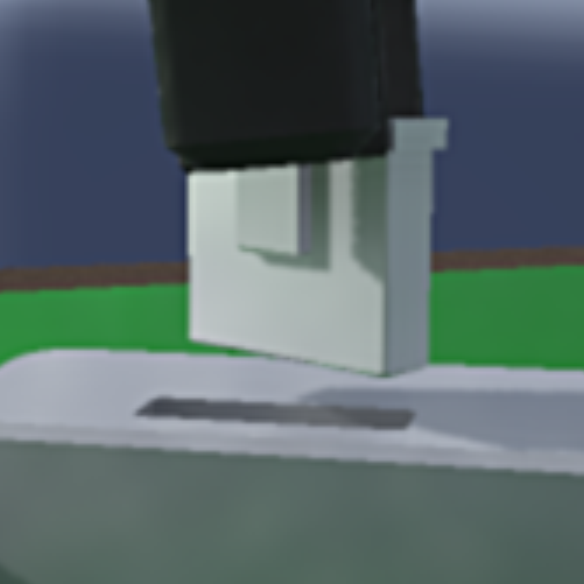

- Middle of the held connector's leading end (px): (303, 354)
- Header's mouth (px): (274, 413)
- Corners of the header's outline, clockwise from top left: (131, 416), (154, 396), (416, 410), (406, 431)
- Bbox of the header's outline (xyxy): [131, 396, 416, 431]
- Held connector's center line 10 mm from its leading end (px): (303, 222)
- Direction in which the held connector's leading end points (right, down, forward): [0.00, 0.97, 0.23]
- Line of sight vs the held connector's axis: 78.8°
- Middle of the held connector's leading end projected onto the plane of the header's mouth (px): (303, 413)
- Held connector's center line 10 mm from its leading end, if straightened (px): (302, 223)
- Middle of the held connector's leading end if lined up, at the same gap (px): (273, 354)
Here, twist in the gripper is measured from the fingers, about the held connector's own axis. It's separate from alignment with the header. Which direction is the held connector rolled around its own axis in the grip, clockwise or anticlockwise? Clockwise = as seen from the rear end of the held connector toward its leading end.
Clockwise
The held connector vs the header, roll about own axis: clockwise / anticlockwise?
Clockwise
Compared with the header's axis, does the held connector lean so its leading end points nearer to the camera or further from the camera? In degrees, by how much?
Nearer, 2.2°
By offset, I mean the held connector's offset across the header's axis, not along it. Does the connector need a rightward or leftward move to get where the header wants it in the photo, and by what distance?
Leftward, 2.2 mm
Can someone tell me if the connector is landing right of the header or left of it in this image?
It's landing right of it.
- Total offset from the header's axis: 2.2 mm
